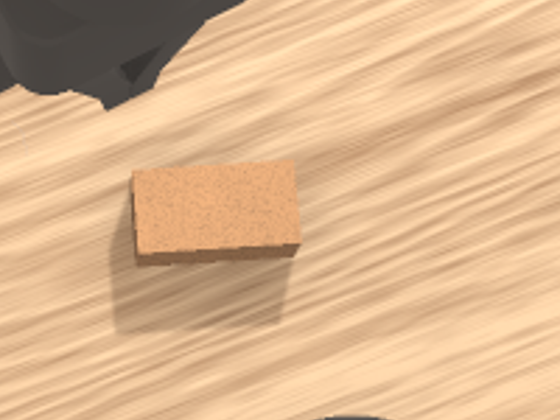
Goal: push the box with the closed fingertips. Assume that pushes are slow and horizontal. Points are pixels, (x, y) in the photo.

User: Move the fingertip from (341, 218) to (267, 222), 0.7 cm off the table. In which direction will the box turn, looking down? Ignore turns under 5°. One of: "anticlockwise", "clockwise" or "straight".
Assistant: straight
